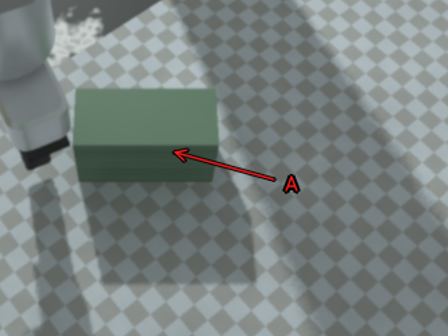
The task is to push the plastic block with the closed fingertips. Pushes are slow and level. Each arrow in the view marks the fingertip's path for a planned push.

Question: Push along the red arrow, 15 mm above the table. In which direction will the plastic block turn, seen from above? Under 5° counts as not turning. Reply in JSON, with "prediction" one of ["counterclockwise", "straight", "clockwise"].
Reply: {"prediction": "straight"}
